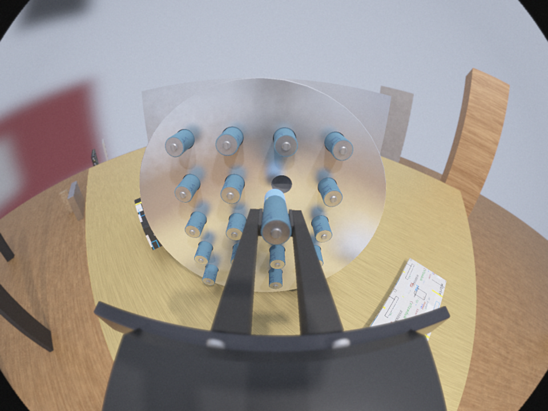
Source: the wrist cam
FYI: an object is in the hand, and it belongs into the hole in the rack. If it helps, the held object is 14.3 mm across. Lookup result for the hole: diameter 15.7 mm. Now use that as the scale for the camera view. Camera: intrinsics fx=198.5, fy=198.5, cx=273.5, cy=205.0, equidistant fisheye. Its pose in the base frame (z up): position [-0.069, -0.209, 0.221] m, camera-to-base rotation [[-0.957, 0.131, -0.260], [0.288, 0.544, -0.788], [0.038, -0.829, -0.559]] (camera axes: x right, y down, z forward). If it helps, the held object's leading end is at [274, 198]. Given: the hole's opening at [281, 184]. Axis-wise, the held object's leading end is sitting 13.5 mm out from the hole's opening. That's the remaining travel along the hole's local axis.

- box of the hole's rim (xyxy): [271, 175, 292, 193]
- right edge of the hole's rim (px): [292, 184]
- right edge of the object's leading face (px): [284, 198]
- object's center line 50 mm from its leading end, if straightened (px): [275, 251]
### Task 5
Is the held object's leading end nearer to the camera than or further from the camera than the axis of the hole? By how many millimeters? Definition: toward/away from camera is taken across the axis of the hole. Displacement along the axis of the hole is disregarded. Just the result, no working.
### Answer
further, 3.7 mm
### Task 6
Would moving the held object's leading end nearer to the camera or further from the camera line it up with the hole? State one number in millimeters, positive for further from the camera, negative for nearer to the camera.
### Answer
-3.7
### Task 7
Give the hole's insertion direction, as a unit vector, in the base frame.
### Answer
[-0.29, -0.96, 0.00]
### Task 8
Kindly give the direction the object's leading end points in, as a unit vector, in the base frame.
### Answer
[-0.28, -0.93, -0.23]
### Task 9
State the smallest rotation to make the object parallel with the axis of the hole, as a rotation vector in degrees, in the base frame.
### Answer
[-13, 4, 0]
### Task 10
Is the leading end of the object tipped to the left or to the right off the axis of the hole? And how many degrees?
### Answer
left, 1°
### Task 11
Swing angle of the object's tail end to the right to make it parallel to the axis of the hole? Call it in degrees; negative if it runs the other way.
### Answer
-1
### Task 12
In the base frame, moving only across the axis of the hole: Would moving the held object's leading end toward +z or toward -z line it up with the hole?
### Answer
+z
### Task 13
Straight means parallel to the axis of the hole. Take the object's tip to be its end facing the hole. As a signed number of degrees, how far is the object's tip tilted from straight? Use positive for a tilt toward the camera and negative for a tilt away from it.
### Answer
-14°
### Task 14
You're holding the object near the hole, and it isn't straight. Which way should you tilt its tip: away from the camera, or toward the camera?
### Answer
toward
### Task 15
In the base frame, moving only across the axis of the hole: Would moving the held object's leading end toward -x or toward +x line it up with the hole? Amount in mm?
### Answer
-x, 5.0 mm
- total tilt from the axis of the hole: 14°
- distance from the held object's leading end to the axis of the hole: 6.6 mm
